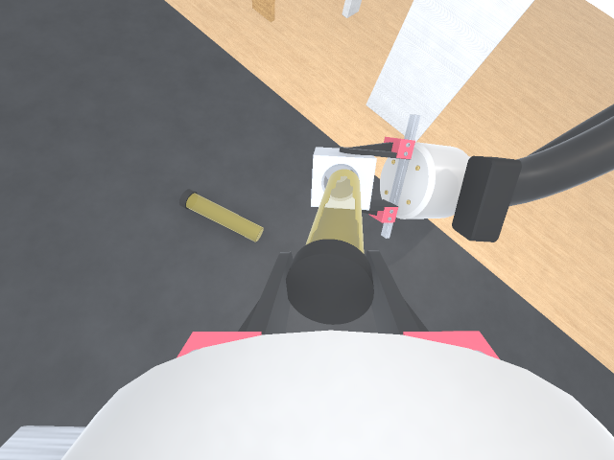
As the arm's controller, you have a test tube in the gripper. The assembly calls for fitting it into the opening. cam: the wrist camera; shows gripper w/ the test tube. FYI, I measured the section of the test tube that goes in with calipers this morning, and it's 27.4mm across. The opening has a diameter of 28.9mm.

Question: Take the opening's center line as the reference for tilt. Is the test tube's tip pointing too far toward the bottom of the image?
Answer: No
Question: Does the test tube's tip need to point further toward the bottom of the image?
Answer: Yes
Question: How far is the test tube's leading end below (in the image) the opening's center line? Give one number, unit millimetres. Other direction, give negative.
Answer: 1
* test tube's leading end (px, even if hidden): [343, 184]
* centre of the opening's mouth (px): [340, 183]
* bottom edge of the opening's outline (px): [339, 199]
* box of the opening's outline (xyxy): [323, 166, 357, 198]
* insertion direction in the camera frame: [0.05, -0.40, 0.92]
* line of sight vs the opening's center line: 14°
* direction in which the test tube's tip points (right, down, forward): [0.15, -0.43, 0.89]
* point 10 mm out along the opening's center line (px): [341, 185]
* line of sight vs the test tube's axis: 16°
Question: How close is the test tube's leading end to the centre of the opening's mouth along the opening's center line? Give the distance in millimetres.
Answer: Hard to tell when looking along the axis: probably 0 to 10 mm. A look from the side would help.
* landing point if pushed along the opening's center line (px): [343, 183]
